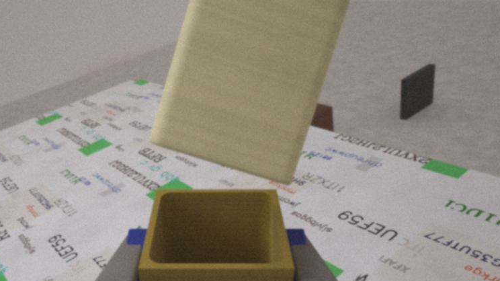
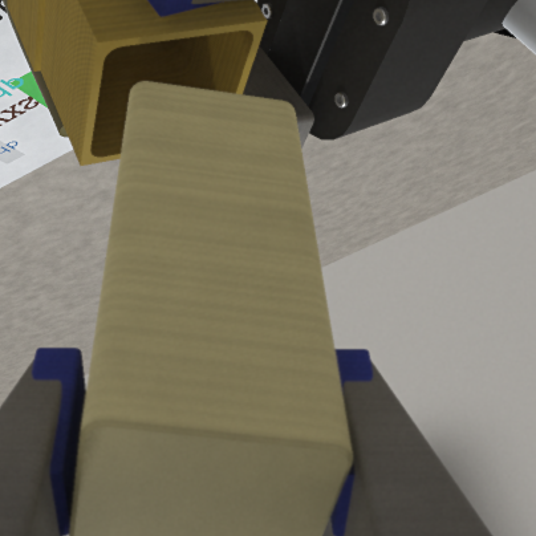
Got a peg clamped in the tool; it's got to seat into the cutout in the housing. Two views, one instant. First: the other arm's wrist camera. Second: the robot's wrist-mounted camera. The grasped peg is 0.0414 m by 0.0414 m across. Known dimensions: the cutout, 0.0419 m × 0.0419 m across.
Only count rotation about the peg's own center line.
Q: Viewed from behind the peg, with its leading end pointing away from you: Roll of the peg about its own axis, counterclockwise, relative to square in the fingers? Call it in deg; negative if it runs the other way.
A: -9
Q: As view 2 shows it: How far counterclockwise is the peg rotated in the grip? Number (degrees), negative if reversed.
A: -9
